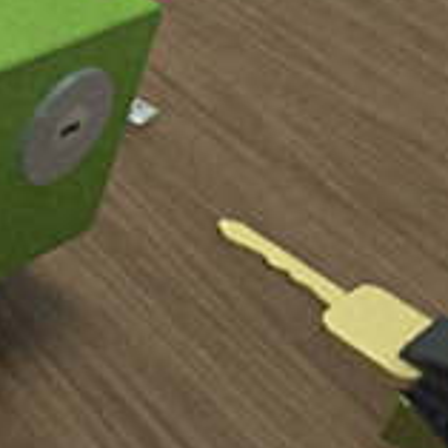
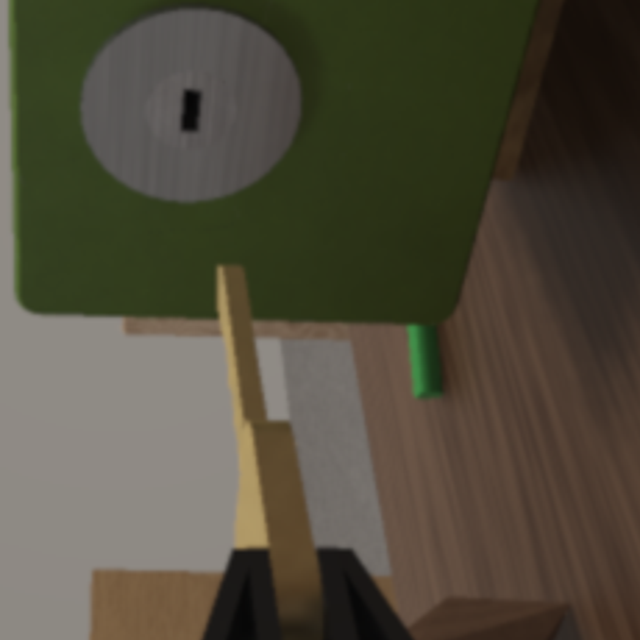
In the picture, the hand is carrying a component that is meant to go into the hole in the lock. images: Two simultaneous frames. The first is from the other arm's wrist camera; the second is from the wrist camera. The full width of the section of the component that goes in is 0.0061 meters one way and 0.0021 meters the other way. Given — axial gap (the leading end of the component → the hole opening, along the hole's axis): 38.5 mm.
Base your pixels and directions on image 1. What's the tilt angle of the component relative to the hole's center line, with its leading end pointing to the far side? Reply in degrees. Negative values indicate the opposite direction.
0
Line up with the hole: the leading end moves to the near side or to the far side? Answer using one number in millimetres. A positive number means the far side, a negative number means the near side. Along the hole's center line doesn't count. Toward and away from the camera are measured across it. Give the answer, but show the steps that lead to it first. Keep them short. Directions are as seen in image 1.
Image 1: leading end at (219, 225), hole at (69, 129)
Image 2: leading end at (228, 272), hole at (190, 110)
Let g be the gap along the axis, d the offset away from image 1's camera, and s the offset downward in image 1
s ≈ -0.4 mm
In image 1 it looks 36.0 mm out along the axis: 0.9 g + 0.44 d = 36.0
In image 2 it looks 17.0 mm out along the axis: 0.5 g - 0.6 d + 0.63 s = 17.0
Solving: g = 38.4 mm, d = 3.3 mm
Answer: -3.3
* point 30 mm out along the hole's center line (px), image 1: (179, 201)
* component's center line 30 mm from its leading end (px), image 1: (351, 313)
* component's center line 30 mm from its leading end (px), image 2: (261, 506)
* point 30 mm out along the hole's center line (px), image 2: (206, 244)
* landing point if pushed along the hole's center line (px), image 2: (203, 93)
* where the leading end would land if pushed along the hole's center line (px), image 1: (76, 130)
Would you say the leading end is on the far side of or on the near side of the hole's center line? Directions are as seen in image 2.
near side
